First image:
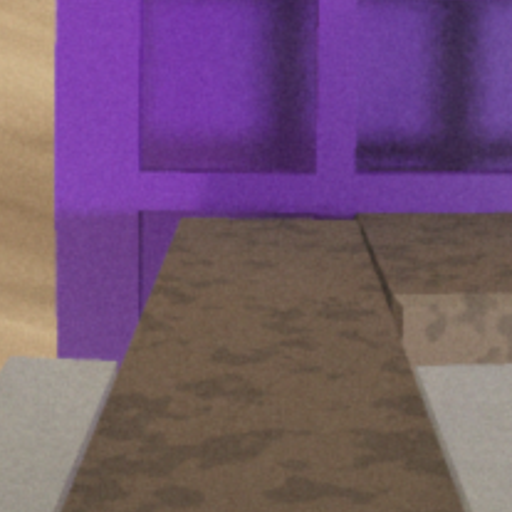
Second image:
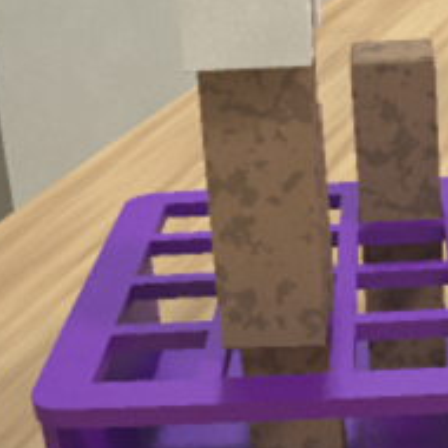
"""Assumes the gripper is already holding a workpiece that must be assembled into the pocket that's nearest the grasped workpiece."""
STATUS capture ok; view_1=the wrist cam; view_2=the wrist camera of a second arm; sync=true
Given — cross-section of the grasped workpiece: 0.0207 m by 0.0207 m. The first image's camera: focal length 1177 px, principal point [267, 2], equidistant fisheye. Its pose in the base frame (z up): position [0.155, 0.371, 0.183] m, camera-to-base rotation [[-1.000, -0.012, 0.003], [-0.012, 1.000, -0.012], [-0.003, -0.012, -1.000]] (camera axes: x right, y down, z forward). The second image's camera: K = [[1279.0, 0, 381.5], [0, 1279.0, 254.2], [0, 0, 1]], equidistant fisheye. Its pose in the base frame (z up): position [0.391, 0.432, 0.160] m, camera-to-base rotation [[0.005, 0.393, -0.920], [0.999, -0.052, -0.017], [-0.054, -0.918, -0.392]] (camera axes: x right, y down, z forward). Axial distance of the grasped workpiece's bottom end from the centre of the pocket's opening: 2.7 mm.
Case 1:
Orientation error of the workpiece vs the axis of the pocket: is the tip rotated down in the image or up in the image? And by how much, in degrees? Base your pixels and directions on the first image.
Up, 1°

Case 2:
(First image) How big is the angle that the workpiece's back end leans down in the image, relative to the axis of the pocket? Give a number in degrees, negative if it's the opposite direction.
1

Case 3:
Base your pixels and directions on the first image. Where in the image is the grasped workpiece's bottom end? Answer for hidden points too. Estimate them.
[267, 301]

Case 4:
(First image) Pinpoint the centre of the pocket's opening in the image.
[226, 297]

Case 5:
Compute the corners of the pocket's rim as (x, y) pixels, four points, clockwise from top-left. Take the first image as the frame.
[138, 209], [315, 212], [312, 381], [139, 378]

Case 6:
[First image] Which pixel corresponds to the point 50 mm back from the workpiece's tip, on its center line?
[264, 460]

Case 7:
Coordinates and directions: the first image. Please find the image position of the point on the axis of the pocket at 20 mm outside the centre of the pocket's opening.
[219, 341]

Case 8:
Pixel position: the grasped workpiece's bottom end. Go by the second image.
[277, 327]

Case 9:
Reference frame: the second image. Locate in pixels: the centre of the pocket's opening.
[278, 350]

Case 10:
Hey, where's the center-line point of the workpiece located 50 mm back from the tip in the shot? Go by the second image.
[260, 94]

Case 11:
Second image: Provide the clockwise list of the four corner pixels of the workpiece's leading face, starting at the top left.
[236, 309], [324, 306], [321, 347], [227, 349]

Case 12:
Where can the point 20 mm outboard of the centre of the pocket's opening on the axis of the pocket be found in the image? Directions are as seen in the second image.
[269, 260]

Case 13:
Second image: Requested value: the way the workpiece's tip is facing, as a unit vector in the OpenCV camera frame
[0.04, 0.92, 0.39]

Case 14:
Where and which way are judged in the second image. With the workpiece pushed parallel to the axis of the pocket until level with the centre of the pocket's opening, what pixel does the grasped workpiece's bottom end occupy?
[278, 339]

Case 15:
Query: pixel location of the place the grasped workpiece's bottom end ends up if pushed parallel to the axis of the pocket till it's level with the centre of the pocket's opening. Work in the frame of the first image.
[267, 295]
